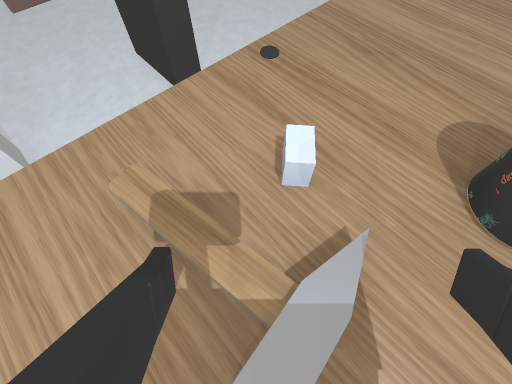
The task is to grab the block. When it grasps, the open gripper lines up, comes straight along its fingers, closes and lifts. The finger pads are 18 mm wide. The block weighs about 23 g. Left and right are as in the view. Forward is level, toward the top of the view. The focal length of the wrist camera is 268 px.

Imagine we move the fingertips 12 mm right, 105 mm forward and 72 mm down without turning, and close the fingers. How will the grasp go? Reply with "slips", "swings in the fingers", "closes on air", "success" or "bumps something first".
success
